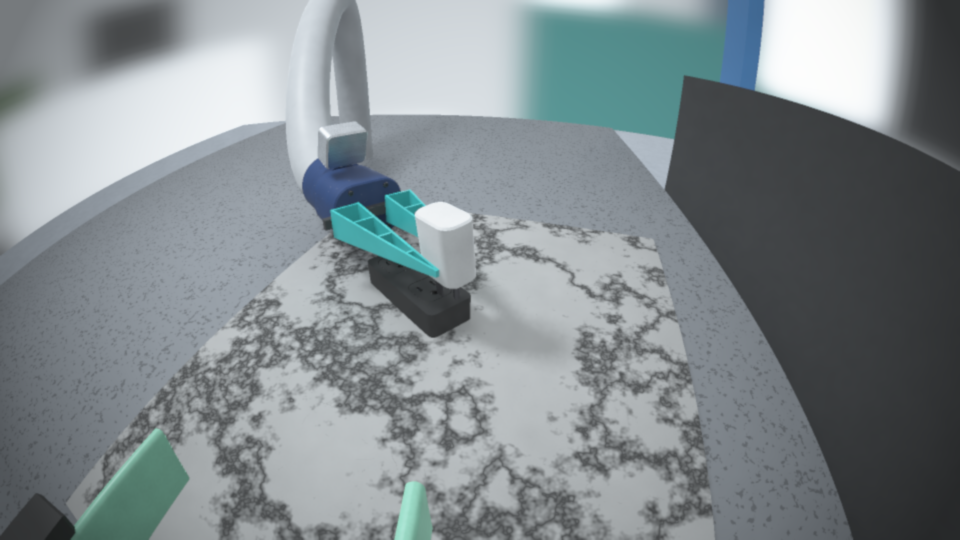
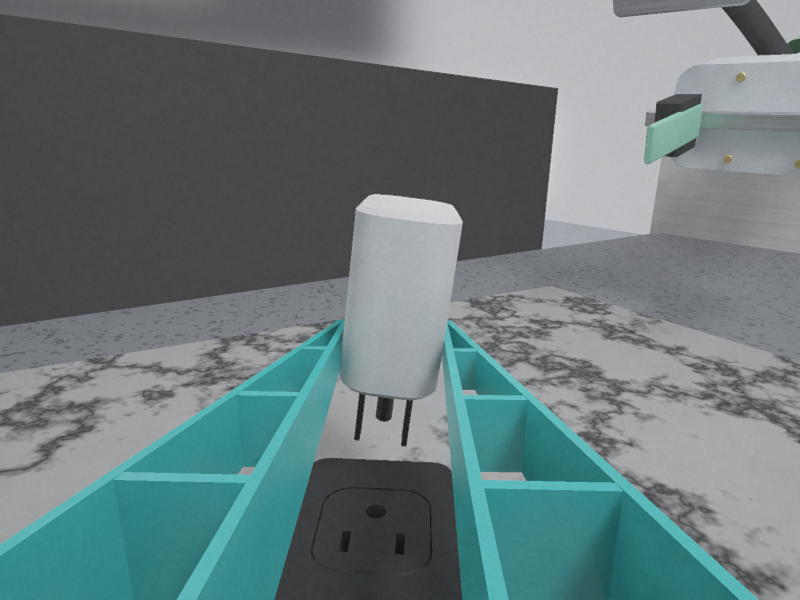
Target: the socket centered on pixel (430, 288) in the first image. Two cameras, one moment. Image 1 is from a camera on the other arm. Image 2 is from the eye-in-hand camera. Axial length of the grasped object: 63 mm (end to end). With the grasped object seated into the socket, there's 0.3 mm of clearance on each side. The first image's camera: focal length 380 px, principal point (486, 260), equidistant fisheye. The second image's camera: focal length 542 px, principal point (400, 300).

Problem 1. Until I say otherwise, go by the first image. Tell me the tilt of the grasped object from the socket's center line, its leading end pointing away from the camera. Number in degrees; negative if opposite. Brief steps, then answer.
If it were straight, the grasped object would be seen about 54° from end-on
It's seen about 51° from end-on
Its tail end leans 54 - 51 = 3° toward the camera, so its leading end points away from the camera
Answer: 3

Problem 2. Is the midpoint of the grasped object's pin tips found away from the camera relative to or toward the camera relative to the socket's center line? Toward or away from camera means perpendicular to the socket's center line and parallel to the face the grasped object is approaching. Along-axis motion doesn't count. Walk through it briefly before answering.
The first image: leading end at (452, 293), socket at (430, 288)
The second image: leading end at (382, 428), socket at (374, 526)
Let g be the gap along the axis, d the offset away from the first image's camera, and s the offset to the right in the first image
s ≈ 16.0 mm
In the first image it looks -4.5 mm out along the axis: 0.82 g + 0.57 d - 0.02 s = -4.5
In the second image it looks 25.4 mm out along the axis: 0.78 g - 0.49 d + 0.4 s = 25.4
Solving: g = 10.4 mm, d = -22.3 mm
Answer: toward

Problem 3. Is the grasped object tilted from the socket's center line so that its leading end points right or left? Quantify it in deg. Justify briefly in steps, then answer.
Leading end at (452, 293)
50 mm back along its center line: (444, 232)
If it were straight, that would be at (450, 230)
The difference has a component of 6.1 px left
At about 1.57 px/mm, that's 6.1 / 1.57 = 3.9 mm
Its tail end leans asin(3.9 / 50) = 4° that way, so its leading end points right
Answer: 4 degrees right
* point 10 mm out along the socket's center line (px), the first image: (429, 277)
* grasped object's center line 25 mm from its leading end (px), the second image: (392, 346)
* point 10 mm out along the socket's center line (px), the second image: (375, 490)
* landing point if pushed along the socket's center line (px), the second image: (381, 461)
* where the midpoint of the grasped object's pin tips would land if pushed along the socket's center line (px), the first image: (452, 305)
